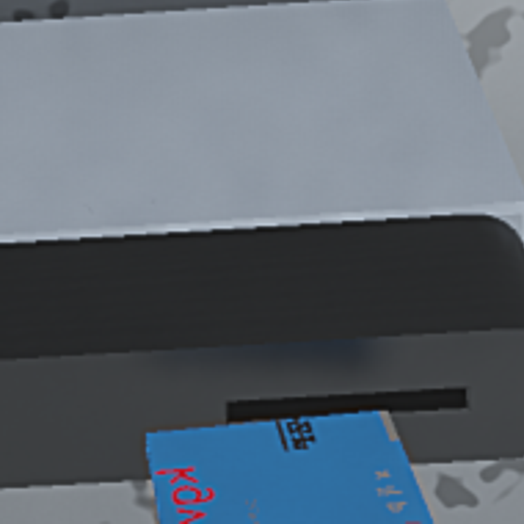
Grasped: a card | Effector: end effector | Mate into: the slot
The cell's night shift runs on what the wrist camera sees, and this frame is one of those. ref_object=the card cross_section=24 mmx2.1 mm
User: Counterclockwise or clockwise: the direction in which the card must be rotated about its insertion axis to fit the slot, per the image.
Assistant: counterclockwise
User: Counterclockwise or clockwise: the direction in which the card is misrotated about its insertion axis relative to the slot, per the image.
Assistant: clockwise
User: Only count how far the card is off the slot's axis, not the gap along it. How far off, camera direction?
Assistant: 2.9 mm too close to the camera.
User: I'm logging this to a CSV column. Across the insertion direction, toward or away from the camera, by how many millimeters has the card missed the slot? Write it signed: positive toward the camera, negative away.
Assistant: 2.9
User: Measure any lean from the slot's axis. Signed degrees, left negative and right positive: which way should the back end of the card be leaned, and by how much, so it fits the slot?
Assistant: -7°
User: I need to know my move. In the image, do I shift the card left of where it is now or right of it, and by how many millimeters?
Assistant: Right of it, 8.2 mm
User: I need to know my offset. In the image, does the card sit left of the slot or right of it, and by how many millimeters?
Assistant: Left of it, 8.2 mm
